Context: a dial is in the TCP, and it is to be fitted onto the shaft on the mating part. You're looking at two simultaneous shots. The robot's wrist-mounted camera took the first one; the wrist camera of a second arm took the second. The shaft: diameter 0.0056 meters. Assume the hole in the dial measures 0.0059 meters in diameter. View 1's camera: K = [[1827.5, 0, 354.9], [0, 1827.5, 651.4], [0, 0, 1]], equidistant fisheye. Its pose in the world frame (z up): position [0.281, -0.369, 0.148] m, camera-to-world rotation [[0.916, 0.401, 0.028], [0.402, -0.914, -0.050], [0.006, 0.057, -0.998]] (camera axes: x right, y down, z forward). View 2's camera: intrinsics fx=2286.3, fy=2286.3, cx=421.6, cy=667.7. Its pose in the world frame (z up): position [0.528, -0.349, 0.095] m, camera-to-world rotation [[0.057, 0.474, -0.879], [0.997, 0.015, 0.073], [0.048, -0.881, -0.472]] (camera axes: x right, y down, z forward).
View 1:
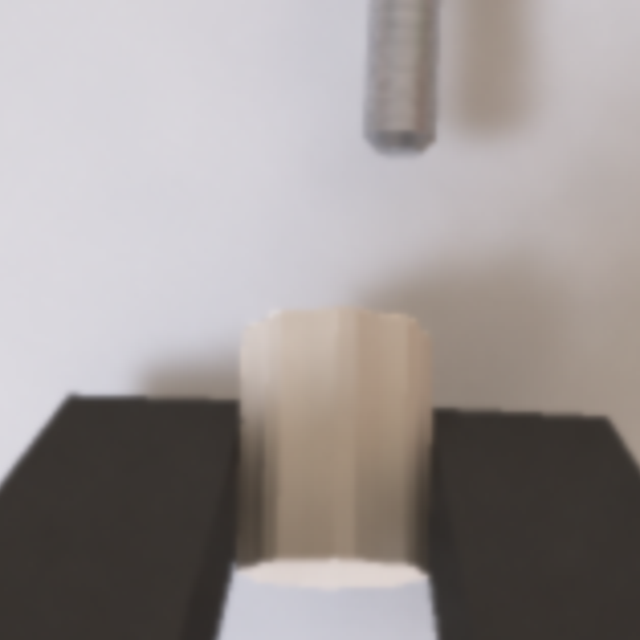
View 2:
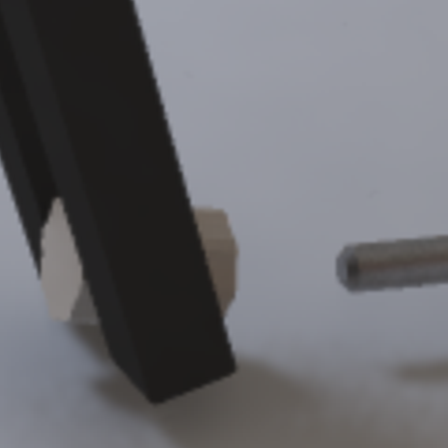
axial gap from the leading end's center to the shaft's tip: 14 mm
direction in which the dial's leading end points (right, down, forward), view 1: [0.01, -0.99, 0.11]
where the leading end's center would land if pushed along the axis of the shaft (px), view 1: (344, 150)

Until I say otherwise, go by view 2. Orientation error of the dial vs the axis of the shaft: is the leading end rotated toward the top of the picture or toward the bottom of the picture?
down

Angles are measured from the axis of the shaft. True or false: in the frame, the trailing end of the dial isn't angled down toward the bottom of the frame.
True
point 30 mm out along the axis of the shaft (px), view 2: (91, 294)
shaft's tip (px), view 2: (341, 269)
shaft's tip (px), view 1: (398, 152)
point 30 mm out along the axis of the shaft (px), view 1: (382, 546)
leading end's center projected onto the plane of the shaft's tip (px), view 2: (327, 258)
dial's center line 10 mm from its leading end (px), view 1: (334, 462)

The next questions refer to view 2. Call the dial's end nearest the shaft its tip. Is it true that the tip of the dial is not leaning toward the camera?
Yes

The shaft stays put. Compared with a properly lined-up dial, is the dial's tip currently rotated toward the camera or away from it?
The tip is rotated 5° away from the camera.
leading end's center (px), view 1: (337, 332)
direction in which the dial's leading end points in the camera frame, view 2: [0.88, -0.02, 0.48]
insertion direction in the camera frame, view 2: [0.91, -0.16, 0.39]
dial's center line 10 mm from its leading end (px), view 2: (132, 264)

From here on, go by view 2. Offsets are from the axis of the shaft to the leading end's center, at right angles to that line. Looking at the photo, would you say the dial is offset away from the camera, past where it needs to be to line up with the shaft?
Yes

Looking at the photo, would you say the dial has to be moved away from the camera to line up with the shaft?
No
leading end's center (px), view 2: (214, 269)
